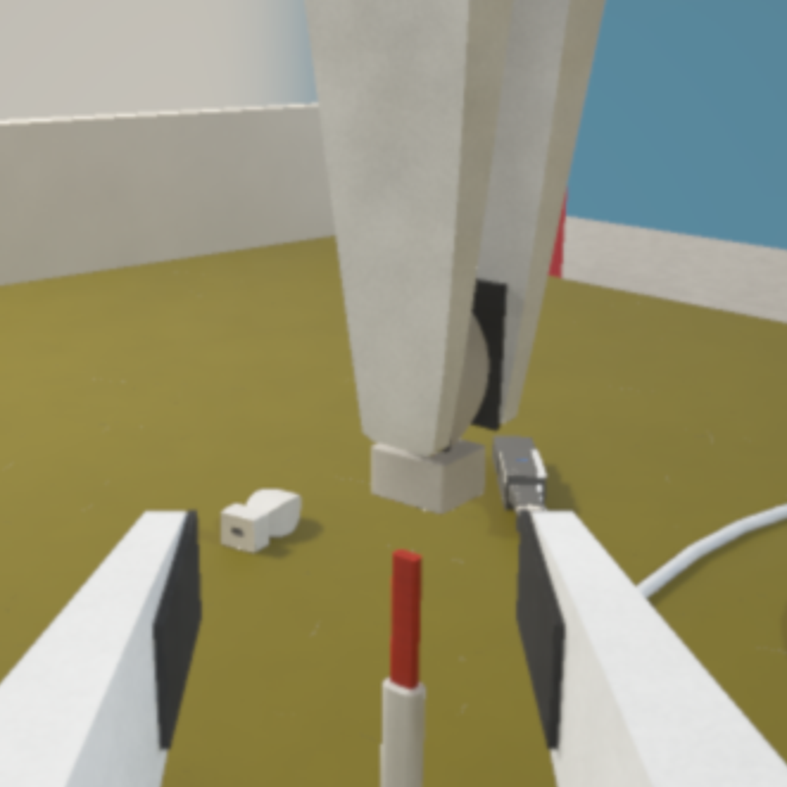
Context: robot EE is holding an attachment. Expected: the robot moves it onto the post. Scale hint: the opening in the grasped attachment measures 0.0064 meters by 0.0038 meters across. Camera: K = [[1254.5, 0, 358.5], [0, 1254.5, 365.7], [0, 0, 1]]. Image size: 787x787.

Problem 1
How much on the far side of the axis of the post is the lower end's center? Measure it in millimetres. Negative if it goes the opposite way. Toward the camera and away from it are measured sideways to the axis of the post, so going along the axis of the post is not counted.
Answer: 7.5
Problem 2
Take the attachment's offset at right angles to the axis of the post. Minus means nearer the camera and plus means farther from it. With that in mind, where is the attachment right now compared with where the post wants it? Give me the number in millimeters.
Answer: +7.5 mm
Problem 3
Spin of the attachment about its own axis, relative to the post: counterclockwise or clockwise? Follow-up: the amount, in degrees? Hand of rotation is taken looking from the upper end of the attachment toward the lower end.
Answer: 0°
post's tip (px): x=407, y=554
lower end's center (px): x=428, y=493
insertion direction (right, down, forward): [-0.01, 0.96, 0.27]
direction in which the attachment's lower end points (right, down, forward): [0.00, 0.96, 0.28]
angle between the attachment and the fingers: 1°
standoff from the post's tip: 10.1 mm
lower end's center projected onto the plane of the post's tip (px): x=426, y=539
